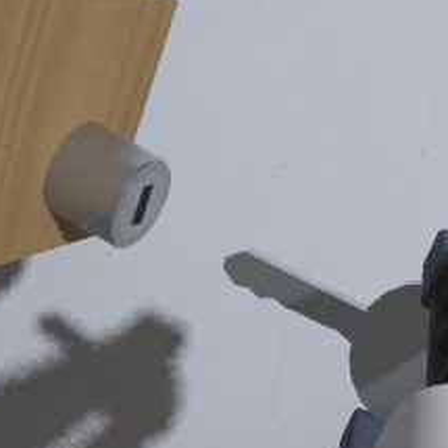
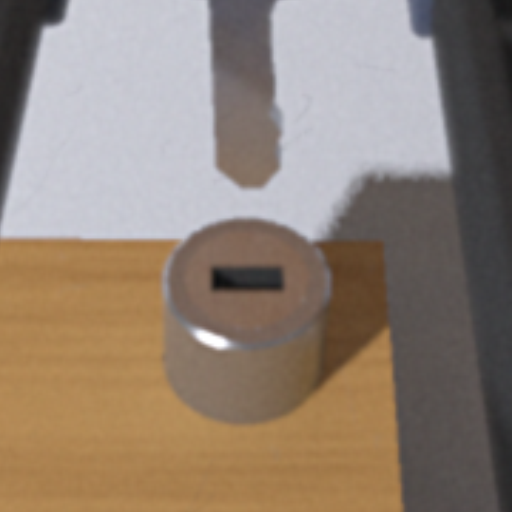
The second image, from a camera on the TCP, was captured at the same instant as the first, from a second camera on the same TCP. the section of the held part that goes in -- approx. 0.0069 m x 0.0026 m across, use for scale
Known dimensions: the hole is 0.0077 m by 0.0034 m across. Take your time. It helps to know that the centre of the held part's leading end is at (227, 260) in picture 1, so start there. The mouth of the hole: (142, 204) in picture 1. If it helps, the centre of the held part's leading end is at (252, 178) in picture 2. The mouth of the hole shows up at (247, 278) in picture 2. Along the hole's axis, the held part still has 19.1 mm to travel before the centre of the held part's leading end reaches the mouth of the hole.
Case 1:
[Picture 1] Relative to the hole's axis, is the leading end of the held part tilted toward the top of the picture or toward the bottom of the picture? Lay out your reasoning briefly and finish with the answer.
Leading end at (227, 260)
30 mm back along its center line: (382, 339)
If it were straight, that would be at (379, 345)
The difference has a component of 7.4 px toward the top of the picture
At about 5.92 px/mm, that's 7.4 / 5.92 = 1.2 mm
Its rear end leans asin(1.2 / 30) = 2° that way, so its leading end points toward the bottom of the picture
=> down
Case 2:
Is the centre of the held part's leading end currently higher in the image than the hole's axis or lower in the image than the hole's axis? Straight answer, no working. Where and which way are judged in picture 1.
lower
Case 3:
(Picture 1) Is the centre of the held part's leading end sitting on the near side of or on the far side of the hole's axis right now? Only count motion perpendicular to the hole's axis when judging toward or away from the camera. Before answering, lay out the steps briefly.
Picture 1: leading end at (227, 260), hole at (142, 204)
Picture 2: leading end at (252, 178), hole at (247, 278)
Let g be the gap along the axis, d the offset away from picture 1's camera, and s the offset downward in picture 1
s ≈ 1.2 mm
In picture 1 it looks 16.3 mm out along the axis: 0.91 g + 0.41 d = 16.3
In picture 2 it looks 9.6 mm out along the axis: 0.63 g + 0.73 d - 0.28 s = 9.6
Solving: g = 19.3 mm, d = -3.0 mm
=> near side
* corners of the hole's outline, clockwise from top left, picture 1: (143, 186), (154, 183), (141, 222), (130, 225)
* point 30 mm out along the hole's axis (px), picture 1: (289, 287)
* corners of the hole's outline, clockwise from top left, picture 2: (210, 265), (283, 266), (284, 292), (210, 291)
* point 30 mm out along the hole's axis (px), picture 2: (255, 77)
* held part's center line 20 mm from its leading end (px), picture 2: (248, 31)
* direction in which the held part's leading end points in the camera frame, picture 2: [-0.01, 0.74, 0.67]
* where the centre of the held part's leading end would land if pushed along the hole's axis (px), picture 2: (247, 302)
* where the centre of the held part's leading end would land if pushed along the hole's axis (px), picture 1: (132, 207)
